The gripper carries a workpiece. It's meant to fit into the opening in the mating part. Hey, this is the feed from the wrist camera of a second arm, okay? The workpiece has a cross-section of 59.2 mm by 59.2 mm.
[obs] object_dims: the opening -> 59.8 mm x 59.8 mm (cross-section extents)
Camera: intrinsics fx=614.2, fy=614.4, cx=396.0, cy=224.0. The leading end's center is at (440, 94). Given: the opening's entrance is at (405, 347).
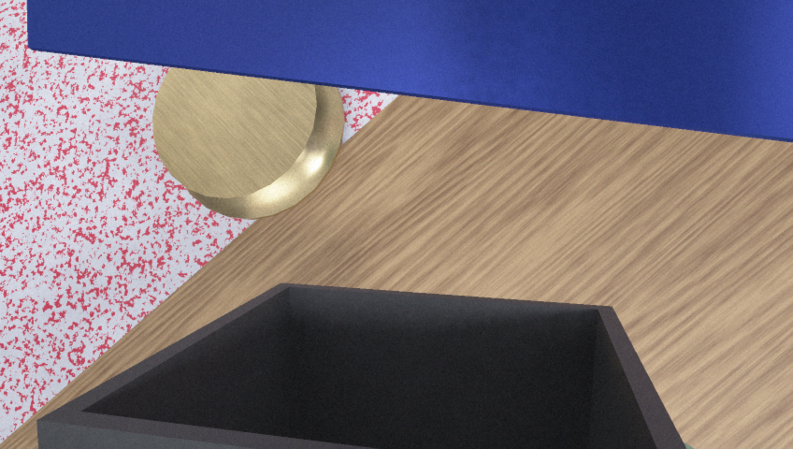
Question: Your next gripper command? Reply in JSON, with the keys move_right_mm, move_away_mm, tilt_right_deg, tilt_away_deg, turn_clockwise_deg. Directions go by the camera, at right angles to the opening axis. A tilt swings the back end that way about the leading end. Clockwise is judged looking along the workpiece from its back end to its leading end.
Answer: {"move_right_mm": -3.6, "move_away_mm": 11.8, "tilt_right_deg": -5, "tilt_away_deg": 5, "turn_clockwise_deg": -4}
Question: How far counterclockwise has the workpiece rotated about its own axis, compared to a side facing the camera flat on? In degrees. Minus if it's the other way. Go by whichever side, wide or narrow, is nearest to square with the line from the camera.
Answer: -12
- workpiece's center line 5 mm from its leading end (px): (445, 51)
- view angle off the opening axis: 71°
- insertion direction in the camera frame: [-0.02, 0.99, 0.13]
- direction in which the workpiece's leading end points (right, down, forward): [-0.11, 0.97, 0.22]
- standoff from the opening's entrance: 35.1 mm
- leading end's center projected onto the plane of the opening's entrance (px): (431, 379)
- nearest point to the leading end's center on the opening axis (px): (411, 100)
